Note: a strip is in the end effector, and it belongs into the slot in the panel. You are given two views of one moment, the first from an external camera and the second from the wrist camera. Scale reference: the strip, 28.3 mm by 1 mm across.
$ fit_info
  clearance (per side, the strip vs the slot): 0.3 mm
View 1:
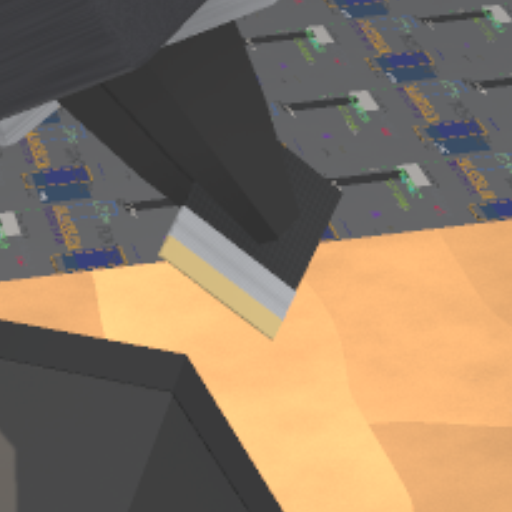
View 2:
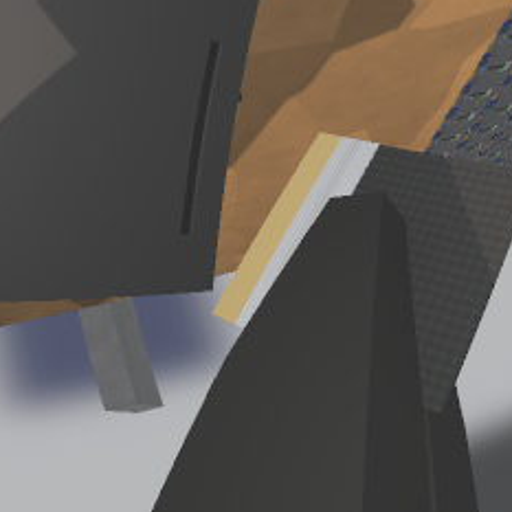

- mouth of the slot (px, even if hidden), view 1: (193, 410)
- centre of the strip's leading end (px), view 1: (216, 298)
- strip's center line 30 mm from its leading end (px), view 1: (285, 154)
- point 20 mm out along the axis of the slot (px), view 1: (231, 312)
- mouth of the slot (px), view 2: (198, 138)
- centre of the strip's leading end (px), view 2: (269, 219)
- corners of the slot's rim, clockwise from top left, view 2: (212, 41), (220, 44), (190, 233), (182, 233)
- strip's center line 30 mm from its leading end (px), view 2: (483, 283)
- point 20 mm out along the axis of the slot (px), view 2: (284, 162)
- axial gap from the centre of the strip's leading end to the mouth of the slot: 18.8 mm
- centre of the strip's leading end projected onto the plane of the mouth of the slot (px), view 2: (191, 189)
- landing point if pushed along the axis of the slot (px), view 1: (181, 391)
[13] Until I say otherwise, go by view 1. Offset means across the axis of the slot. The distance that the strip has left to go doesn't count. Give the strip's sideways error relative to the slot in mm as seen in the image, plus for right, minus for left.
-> -3.4 mm
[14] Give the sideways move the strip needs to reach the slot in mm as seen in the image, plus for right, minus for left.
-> +3.4 mm
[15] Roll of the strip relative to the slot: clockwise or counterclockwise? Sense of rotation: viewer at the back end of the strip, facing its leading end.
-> clockwise
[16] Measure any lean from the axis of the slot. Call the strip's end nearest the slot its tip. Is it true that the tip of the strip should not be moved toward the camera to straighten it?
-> No
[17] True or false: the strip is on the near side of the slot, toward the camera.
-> True
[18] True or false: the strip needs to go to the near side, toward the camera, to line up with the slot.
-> False
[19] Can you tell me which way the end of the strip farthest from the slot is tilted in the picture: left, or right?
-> Right
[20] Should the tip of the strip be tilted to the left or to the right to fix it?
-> The tip should be tilted to the right.
